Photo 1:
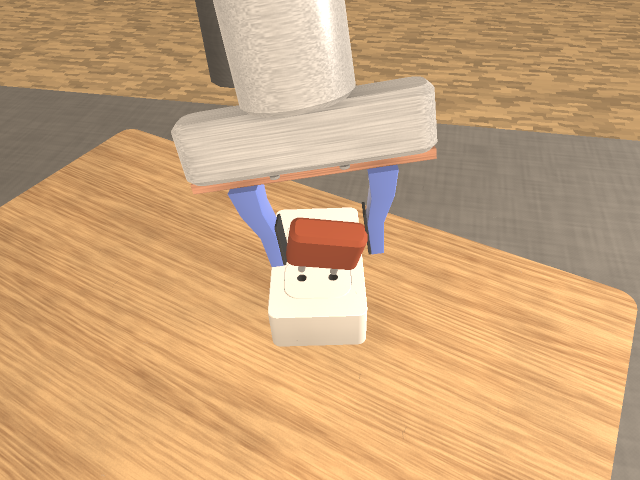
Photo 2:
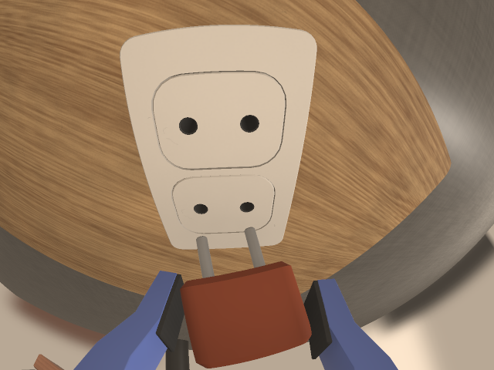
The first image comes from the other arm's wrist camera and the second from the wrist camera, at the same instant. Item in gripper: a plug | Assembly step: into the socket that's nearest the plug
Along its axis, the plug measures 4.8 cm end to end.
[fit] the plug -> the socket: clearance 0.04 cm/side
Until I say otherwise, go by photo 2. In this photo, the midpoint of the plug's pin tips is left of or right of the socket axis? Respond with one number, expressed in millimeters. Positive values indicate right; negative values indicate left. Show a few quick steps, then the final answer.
Leading end at (225, 233), socket at (223, 208)
Gap along the axis ≈ 10.1 mm
Pushed straight in, it lands at (225, 214)
Its miss has a component of 1.2 px right
Scale that way ≈ 2.41 px/mm
Offset = 1.2 / 2.41 = 0.5 mm
Answer: 0.5

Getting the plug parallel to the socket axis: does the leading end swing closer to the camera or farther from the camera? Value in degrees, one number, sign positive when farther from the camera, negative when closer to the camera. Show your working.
If it were straight, the plug would be seen about 52° from end-on
It's seen about 69° from end-on
Its rear end leans 69 - 52 = 17° farther from the camera, so its leading end points closer to the camera
Answer: 17

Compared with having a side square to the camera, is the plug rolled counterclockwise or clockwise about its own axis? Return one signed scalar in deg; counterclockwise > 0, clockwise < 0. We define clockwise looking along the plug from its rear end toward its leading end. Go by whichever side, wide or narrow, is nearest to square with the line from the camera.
-4

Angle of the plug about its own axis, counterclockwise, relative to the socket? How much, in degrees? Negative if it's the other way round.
-1

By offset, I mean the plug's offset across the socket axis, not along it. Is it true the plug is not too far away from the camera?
No

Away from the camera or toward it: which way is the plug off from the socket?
away

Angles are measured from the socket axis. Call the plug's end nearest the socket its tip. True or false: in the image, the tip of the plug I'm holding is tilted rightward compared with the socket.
False

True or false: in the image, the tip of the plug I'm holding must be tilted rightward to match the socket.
True
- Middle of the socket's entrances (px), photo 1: (317, 277)
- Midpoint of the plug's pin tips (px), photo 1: (317, 270)
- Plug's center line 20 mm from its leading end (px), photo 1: (322, 255)
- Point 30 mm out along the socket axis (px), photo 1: (315, 241)
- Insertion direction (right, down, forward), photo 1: [0.04, 0.73, 0.69]
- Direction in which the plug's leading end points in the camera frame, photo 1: [-0.14, 0.49, 0.86]
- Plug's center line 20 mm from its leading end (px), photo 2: (237, 283)
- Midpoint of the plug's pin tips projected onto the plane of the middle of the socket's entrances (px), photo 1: (318, 282)
